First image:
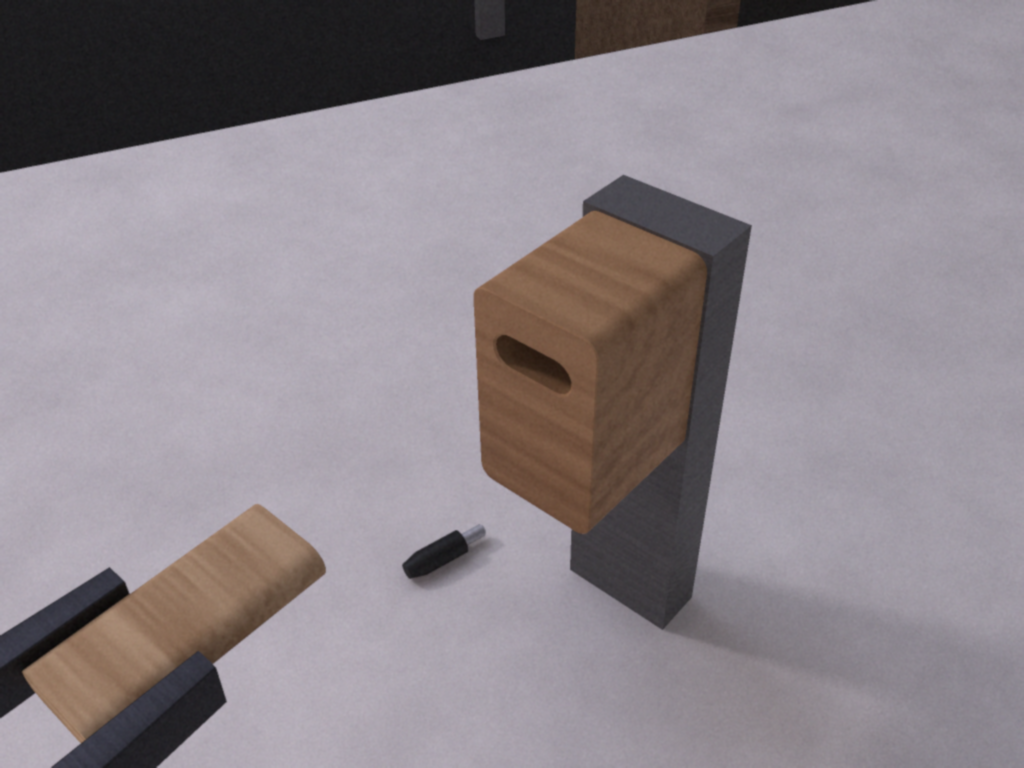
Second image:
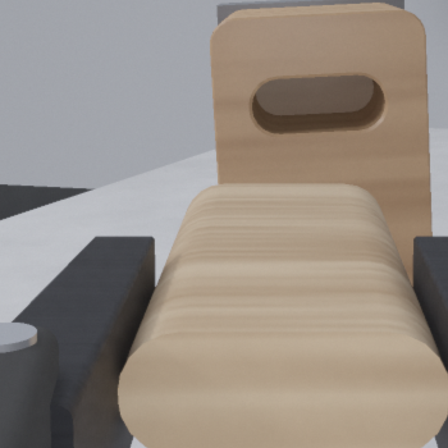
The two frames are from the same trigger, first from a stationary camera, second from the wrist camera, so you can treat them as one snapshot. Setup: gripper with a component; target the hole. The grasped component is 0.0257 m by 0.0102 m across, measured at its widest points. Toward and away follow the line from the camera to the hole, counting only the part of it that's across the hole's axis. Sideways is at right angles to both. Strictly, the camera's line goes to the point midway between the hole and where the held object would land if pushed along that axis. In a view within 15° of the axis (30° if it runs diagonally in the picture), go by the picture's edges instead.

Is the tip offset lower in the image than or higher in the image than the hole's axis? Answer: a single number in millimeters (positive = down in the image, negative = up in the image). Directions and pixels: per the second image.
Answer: 6
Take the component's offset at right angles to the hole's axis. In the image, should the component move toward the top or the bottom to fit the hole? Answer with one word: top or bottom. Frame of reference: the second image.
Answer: top
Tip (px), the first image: (289, 538)
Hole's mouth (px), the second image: (318, 105)
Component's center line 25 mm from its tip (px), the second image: (284, 274)
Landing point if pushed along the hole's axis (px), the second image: (284, 133)
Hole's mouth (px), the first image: (531, 365)
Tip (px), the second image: (284, 222)
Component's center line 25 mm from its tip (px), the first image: (201, 605)
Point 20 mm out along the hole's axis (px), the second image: (321, 118)
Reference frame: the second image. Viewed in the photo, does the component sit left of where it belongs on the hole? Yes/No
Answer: Yes
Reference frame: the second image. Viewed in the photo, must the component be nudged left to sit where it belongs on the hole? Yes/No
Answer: No
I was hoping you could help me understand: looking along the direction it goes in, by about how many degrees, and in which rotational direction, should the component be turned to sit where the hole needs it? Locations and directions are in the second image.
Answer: 3° counterclockwise
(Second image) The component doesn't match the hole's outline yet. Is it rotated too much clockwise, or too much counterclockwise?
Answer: It's rotated too much clockwise.
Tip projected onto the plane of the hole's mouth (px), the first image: (511, 369)
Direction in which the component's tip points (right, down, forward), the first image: [0.65, -0.50, 0.56]
